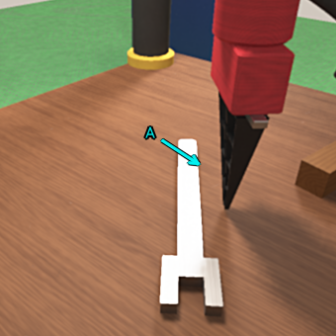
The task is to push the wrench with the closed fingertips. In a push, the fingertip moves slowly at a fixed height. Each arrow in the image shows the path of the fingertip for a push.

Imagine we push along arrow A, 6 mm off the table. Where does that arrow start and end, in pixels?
From (162, 140) to (198, 163)

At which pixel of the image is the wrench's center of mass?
(188, 212)

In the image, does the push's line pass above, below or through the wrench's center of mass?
Above it

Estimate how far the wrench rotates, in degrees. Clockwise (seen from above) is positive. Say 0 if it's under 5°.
10
